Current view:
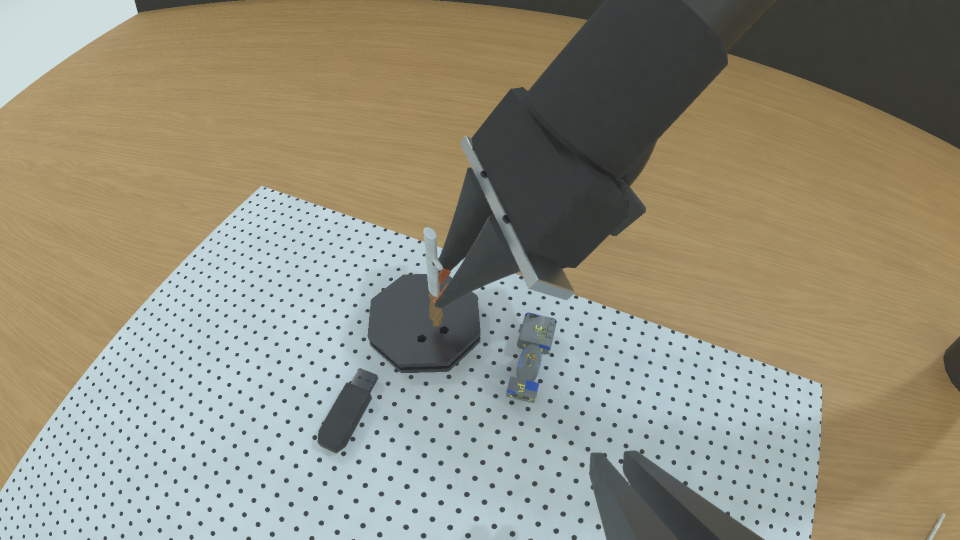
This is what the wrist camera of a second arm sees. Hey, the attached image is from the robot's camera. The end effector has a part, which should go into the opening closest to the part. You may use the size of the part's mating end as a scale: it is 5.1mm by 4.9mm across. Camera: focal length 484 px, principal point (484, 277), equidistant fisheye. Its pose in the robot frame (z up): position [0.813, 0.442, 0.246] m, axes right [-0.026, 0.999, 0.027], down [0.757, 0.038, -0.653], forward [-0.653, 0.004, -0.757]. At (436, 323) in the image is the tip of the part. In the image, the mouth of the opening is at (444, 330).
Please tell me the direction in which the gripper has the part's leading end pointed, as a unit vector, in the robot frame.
[0.11, 0.01, -0.99]
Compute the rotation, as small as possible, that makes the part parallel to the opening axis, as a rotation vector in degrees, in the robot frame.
[-1, 6, 0]
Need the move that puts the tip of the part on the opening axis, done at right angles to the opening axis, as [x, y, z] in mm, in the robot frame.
[0.6, 4.1, 0.0]
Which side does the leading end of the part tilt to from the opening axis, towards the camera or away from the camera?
Towards
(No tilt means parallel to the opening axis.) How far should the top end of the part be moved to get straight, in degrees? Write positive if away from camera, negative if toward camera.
-6°
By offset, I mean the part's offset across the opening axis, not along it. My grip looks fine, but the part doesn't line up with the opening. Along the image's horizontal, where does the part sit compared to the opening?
To the left of it.
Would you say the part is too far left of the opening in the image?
Yes
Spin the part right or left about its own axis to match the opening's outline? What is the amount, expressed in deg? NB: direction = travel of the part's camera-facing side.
Unclear from this view: probably between 6° left and 28° right. A closer look or another angle would help.
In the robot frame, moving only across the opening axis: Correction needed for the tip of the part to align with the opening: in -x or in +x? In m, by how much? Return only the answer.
0.0006 m +x
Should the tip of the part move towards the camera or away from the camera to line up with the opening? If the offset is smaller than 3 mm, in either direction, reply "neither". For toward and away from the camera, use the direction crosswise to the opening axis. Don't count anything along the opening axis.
neither
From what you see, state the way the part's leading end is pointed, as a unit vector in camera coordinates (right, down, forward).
[-0.02, 0.73, 0.68]
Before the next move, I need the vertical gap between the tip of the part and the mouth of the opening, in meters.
0.0053
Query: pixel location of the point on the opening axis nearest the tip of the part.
(443, 324)
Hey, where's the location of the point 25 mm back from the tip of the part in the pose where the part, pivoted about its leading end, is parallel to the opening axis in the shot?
(434, 297)
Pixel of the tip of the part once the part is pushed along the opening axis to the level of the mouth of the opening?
(437, 329)
